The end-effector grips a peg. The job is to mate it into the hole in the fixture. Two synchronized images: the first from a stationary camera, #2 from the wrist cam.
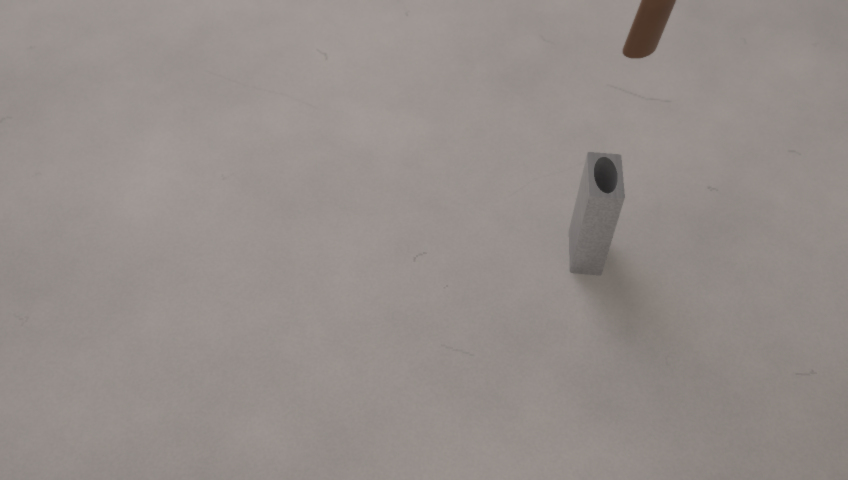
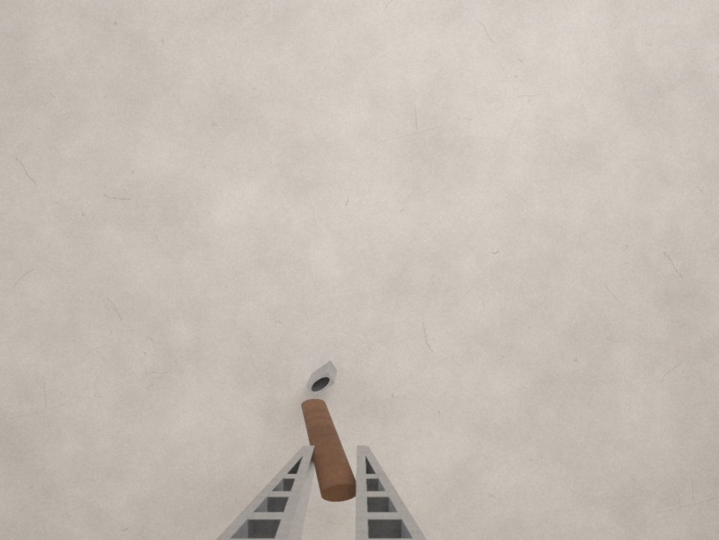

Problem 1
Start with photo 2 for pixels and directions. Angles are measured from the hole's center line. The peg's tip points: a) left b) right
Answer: a
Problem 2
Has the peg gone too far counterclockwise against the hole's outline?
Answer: No
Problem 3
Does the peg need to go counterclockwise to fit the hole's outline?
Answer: Yes
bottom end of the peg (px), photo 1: (639, 48)
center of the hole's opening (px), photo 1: (605, 174)
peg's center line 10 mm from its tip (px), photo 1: (657, 4)
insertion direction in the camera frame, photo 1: [-0.03, 0.65, 0.76]
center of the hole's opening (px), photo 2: (320, 384)
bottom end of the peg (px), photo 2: (313, 404)
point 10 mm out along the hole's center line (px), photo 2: (318, 389)
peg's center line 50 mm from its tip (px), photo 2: (326, 448)
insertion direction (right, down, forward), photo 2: [0.00, 0.00, 1.00]
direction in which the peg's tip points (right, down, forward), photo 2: [-0.21, -0.04, 0.98]
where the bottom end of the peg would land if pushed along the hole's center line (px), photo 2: (320, 384)
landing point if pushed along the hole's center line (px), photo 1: (605, 174)
